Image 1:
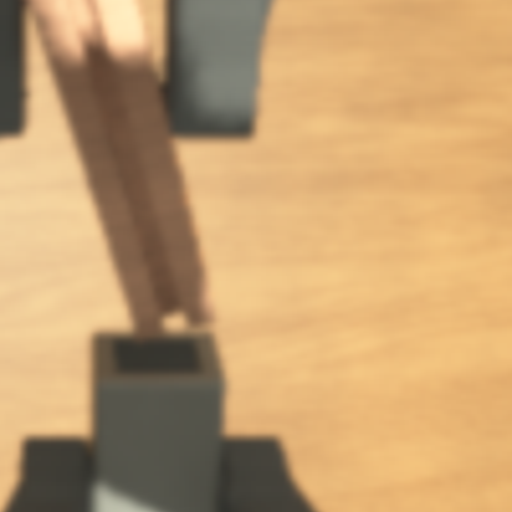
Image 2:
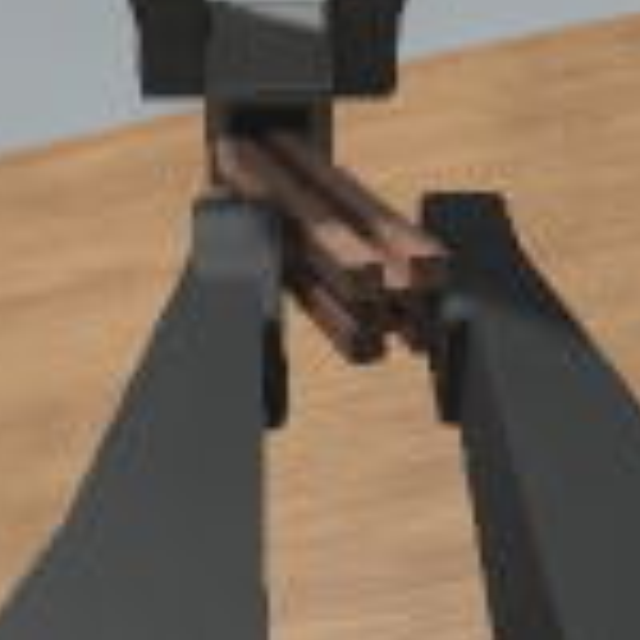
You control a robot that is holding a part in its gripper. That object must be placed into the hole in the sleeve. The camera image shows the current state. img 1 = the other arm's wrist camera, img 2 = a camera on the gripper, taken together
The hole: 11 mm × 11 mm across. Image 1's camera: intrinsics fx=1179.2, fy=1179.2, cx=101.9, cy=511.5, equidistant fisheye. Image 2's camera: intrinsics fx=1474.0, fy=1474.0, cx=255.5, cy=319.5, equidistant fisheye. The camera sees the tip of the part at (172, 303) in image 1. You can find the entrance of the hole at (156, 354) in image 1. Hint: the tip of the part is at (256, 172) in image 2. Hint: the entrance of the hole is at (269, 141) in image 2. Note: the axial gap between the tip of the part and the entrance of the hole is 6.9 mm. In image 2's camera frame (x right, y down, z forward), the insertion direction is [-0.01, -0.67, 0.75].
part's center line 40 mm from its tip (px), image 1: (94, 31)
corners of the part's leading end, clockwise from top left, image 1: (130, 285), (206, 269), (217, 323), (136, 340)
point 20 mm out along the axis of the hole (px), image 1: (161, 203)
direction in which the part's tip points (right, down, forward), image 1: [0.24, 0.58, 0.78]
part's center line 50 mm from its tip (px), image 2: (393, 303)
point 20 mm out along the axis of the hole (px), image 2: (272, 237)
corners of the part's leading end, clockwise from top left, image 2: (215, 139), (292, 129), (296, 205), (220, 216)
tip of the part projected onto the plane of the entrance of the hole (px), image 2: (256, 141)
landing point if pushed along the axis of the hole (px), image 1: (170, 354)
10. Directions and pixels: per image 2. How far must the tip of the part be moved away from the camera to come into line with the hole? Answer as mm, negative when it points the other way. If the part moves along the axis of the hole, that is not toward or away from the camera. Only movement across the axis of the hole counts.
0
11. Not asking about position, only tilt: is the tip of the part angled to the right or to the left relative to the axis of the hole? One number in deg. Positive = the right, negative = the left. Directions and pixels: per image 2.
-15
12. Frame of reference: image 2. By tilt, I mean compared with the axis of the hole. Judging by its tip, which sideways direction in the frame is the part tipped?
Left
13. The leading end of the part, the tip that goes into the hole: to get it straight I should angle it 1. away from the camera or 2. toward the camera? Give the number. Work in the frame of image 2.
2
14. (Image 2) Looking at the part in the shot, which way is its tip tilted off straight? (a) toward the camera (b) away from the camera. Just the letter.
b
